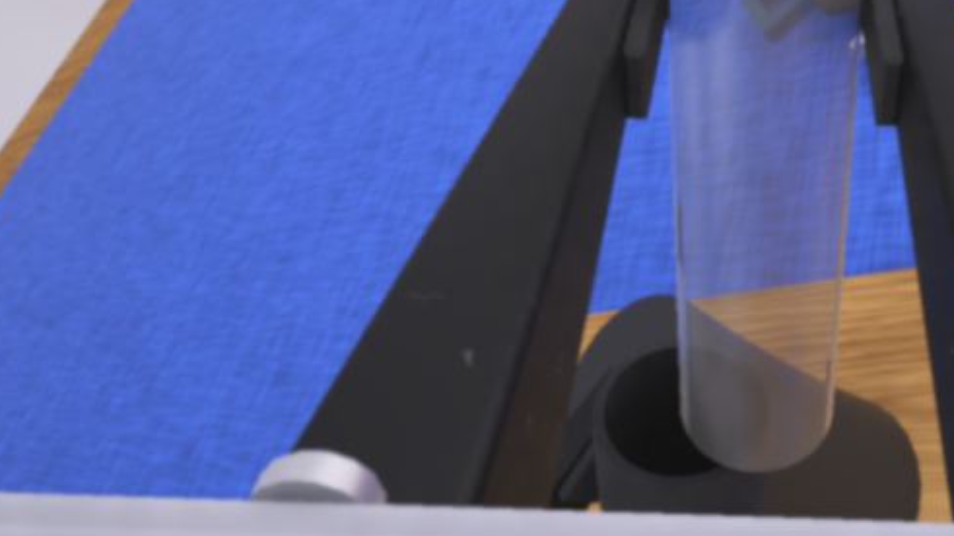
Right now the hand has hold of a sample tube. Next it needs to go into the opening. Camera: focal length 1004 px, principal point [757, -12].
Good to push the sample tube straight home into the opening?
No. Shift the sample tube 11.2 mm to the left and 1.8 mm away from the viewer. Then guide it straight in.
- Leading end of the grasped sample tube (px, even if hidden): [756, 407]
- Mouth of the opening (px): [681, 407]
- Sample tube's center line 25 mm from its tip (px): [759, 284]
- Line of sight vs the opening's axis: 38°
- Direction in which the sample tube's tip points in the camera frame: [-0.01, 0.87, 0.49]
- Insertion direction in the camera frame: [-0.02, 0.87, 0.49]
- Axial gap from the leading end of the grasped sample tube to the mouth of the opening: 1.8 mm
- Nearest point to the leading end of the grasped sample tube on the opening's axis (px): [680, 399]
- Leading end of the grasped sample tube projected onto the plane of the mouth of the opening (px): [756, 416]
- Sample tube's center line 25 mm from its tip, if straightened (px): [760, 283]
